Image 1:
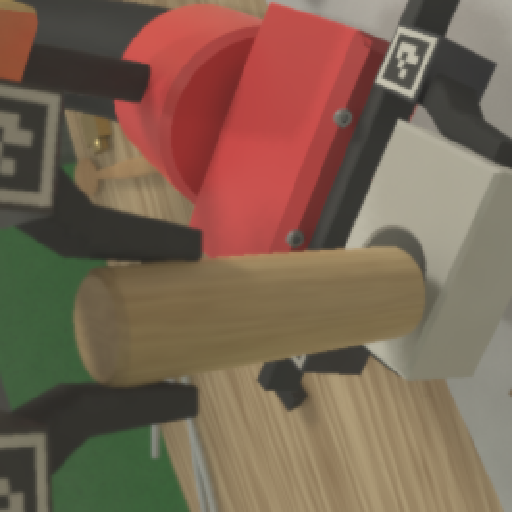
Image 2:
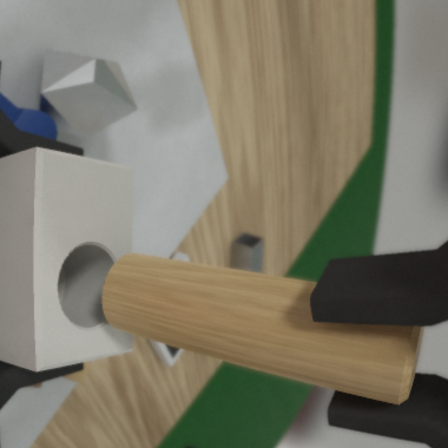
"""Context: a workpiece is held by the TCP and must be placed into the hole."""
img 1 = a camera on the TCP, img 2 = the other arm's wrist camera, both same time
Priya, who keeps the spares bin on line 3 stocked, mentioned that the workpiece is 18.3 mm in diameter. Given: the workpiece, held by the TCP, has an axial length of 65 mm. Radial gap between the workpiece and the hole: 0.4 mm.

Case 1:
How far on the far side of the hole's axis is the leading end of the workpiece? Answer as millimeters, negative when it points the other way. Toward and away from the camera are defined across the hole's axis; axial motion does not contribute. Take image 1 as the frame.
-5.7
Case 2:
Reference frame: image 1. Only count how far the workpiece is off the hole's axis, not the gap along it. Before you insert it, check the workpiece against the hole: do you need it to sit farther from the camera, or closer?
Farther
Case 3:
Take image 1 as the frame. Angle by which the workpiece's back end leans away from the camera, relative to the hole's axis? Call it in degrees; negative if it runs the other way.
1
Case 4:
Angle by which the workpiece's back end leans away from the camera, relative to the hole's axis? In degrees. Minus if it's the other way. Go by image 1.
1
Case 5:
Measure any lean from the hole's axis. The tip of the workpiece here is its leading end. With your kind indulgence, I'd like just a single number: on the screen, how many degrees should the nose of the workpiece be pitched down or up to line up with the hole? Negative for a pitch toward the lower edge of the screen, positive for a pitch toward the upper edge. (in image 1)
-8°
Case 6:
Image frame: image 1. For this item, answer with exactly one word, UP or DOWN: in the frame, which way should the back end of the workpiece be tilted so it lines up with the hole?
UP
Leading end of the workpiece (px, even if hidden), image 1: (395,292)
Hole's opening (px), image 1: (389,272)
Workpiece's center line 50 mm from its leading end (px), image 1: (178,318)
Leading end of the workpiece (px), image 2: (125,291)
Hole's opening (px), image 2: (92,286)
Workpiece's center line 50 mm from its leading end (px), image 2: (339,338)
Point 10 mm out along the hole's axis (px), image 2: (124,288)
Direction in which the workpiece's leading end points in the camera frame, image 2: [-0.81, -0.13, 0.57]
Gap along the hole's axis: 4.2 mm
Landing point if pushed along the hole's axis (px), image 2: (112,290)
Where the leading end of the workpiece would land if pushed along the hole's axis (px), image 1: (408,293)
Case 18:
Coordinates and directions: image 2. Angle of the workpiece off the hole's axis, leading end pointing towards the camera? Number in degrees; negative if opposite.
2
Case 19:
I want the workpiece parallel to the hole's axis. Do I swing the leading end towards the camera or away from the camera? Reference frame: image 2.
Away
